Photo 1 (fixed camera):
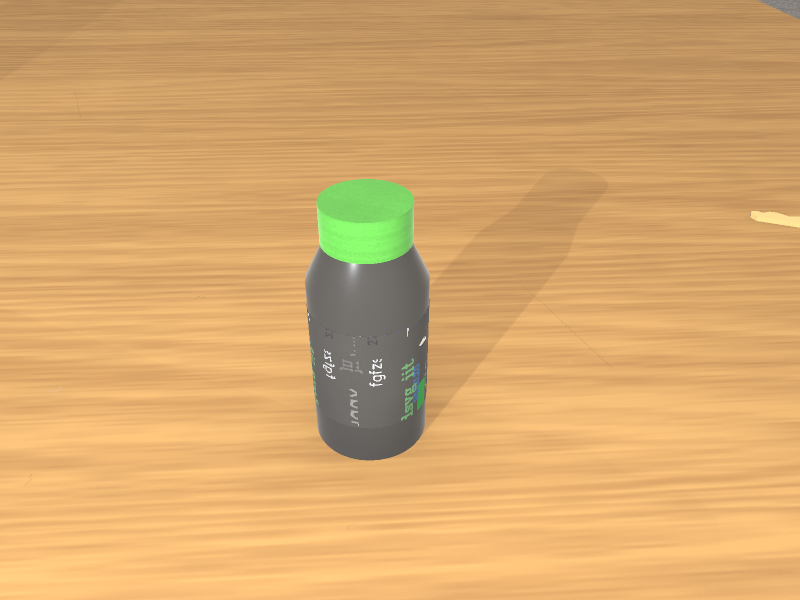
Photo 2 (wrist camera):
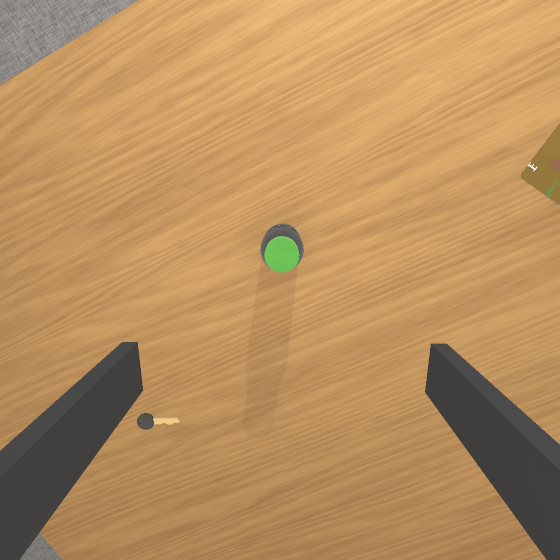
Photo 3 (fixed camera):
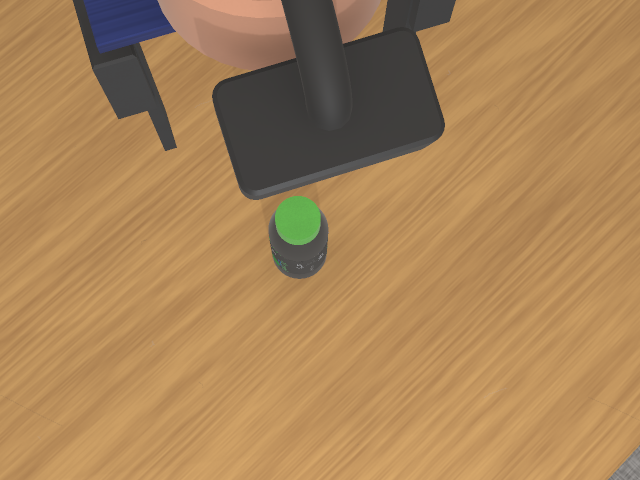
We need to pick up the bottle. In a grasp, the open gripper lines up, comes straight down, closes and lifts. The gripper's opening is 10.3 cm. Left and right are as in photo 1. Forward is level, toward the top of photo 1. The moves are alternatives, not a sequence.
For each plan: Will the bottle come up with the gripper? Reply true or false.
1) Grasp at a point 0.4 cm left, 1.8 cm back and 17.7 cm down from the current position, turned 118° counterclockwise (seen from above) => true
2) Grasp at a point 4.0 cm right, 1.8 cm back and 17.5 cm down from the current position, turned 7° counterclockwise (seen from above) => false
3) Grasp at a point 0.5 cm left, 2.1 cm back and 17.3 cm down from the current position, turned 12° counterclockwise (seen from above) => true
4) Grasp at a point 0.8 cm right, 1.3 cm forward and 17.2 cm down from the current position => false
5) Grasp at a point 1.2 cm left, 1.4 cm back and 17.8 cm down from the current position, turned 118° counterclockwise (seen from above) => true
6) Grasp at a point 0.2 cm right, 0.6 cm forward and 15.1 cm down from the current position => false
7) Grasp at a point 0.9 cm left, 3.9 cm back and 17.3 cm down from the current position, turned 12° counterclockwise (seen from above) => false
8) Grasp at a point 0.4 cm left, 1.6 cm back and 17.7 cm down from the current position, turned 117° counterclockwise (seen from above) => true
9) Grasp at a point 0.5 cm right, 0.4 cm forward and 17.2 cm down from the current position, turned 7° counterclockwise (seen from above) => false
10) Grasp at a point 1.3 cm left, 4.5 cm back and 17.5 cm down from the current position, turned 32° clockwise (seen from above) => false
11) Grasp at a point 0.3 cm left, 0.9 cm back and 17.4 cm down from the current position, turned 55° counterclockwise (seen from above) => true
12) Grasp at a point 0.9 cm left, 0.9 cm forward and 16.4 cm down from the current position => false
